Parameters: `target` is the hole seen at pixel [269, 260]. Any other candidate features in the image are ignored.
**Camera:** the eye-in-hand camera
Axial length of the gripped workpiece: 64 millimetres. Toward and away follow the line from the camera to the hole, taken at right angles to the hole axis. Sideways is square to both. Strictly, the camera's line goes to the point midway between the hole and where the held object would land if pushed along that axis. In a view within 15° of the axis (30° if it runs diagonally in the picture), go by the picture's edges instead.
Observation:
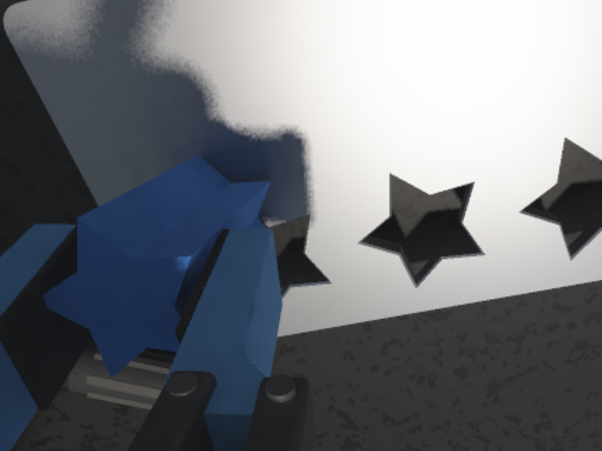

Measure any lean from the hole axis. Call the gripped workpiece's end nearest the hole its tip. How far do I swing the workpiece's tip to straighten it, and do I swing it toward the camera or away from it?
6°, toward the camera

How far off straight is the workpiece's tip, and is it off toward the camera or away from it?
6°, away from the camera

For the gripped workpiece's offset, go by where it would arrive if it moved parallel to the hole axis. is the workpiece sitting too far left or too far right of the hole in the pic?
too far left

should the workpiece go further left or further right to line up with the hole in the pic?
further right

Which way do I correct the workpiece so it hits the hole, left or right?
right

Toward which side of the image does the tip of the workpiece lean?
Right

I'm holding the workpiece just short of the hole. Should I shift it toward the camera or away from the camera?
I should shift it away from the camera.

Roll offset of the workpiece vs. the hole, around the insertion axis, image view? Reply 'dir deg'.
cw 13

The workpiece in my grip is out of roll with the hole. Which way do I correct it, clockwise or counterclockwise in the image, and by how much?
Counterclockwise, by 13°.

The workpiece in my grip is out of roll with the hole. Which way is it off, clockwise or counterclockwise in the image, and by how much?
Clockwise, by 13°.
